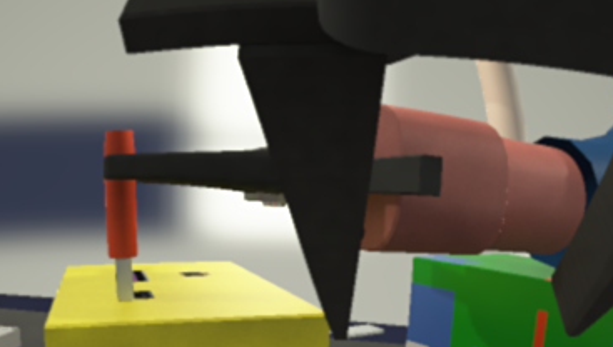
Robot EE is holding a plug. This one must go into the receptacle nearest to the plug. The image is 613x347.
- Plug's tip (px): [125, 297]
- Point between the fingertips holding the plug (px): [103, 169]
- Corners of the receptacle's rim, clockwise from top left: [132, 291], [147, 291], [151, 298], [135, 298]
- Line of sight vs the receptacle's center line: 79.7°
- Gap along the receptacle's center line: 0 mm
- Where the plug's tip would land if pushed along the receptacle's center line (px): [125, 298]
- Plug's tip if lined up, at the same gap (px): [141, 294]
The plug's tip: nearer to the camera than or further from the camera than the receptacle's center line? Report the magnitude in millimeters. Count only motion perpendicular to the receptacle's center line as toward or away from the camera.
Hard to tell from this view: somewhere between 11 mm nearer and 1 mm further. I'd look again from closer, or from another side.
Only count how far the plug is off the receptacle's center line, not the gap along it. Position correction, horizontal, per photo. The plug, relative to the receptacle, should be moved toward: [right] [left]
Right
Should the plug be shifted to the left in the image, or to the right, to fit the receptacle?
It should be shifted to the right.
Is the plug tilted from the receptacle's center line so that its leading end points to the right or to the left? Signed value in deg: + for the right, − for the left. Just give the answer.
2.3
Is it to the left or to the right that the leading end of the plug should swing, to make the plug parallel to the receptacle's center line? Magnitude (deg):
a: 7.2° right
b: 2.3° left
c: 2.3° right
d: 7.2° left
b
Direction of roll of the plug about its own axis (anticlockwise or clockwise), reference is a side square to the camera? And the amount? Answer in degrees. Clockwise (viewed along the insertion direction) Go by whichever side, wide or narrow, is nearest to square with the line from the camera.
Anticlockwise, 2.4°
